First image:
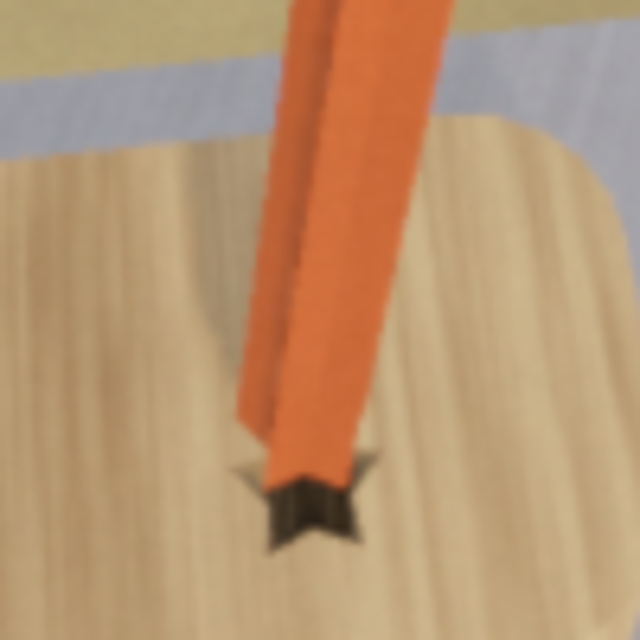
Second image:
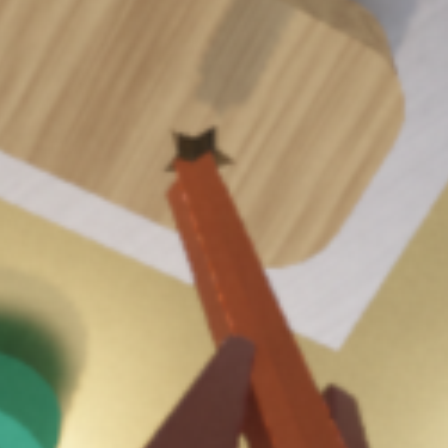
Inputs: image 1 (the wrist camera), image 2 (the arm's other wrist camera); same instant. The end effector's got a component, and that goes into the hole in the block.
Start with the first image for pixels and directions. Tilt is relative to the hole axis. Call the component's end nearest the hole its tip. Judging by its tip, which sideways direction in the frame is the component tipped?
Left
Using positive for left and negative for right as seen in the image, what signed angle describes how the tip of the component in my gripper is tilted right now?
7°
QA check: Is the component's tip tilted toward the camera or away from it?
The tip is tilted 9° toward the camera.
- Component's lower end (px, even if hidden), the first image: [300, 440]
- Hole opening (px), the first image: [308, 485]
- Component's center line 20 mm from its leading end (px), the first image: [332, 259]
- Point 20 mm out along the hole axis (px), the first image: [300, 371]
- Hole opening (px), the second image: [198, 155]
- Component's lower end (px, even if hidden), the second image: [194, 177]
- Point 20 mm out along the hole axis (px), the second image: [190, 223]
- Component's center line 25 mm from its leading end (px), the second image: [225, 257]
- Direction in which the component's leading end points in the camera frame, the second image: [-0.27, -0.29, 0.92]
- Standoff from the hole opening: 7.8 mm
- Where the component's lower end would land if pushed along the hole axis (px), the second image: [196, 153]
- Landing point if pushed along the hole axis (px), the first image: [303, 481]
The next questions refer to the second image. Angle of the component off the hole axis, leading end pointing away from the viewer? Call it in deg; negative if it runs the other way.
5
